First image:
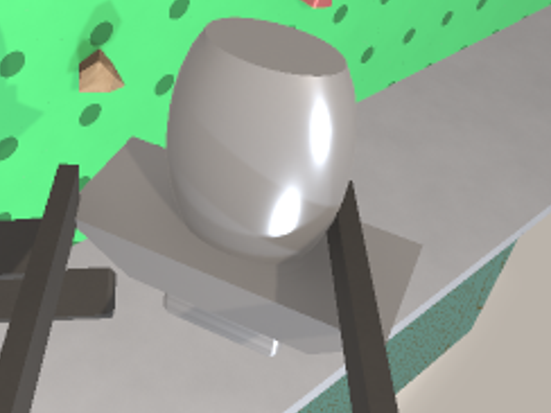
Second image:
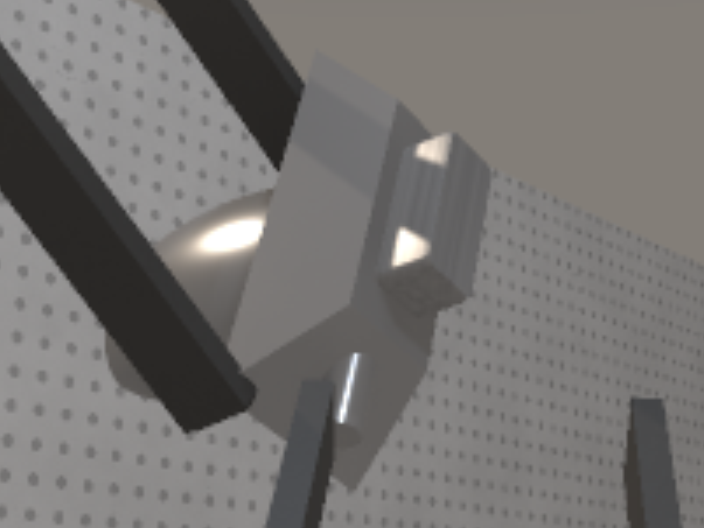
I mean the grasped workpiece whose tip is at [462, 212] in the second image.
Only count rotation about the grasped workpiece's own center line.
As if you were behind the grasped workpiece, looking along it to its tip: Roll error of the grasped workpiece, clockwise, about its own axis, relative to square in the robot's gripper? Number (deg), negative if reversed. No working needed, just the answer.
23
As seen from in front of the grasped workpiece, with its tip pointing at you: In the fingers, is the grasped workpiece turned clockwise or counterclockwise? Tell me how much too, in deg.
counterclockwise, 23°
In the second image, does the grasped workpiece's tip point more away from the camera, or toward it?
toward
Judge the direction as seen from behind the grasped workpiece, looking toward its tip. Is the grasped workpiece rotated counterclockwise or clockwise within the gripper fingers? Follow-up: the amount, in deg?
clockwise, 23°
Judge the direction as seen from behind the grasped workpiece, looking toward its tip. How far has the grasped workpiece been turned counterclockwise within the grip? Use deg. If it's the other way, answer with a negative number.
-23
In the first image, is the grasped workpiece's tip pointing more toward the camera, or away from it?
away
